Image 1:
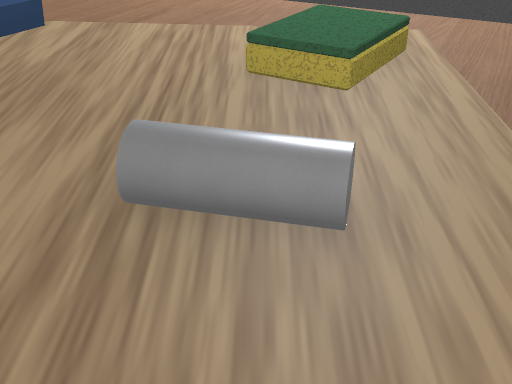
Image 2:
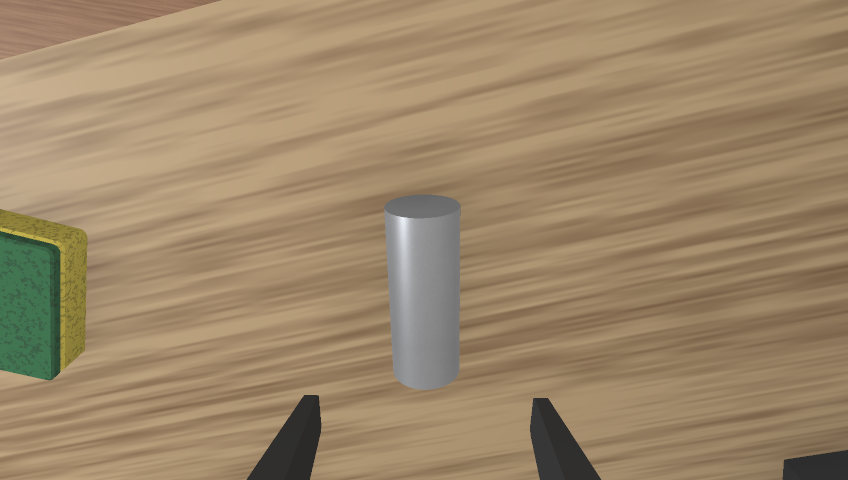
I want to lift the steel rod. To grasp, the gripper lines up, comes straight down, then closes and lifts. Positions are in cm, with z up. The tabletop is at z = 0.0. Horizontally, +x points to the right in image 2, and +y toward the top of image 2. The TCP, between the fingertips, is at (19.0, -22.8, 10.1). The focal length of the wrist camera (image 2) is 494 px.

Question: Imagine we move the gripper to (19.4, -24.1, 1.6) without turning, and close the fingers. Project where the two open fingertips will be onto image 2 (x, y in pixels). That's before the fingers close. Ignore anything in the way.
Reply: (368, 304) and (502, 305)

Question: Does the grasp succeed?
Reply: Yes.

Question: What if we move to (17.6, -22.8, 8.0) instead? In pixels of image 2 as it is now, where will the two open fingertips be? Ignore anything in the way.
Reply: (291, 366) and (478, 369)

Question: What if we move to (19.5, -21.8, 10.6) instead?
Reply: (331, 396) and (556, 399)
